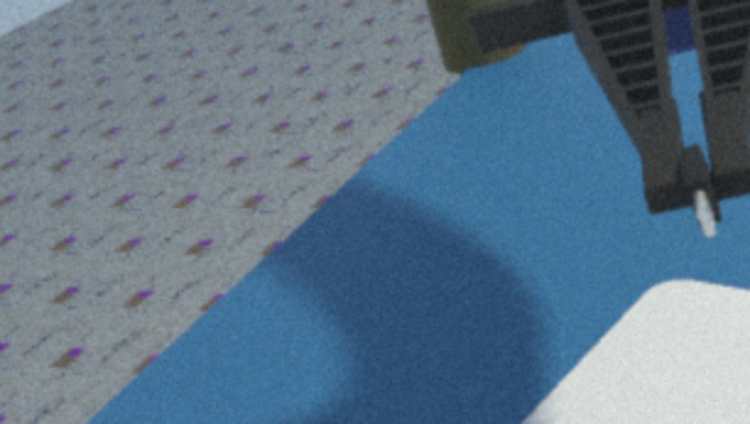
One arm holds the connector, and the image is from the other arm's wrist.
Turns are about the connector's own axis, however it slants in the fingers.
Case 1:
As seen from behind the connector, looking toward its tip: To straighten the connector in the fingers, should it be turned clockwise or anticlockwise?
anticlockwise
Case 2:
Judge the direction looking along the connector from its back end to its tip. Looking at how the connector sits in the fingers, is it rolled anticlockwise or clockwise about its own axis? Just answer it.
clockwise
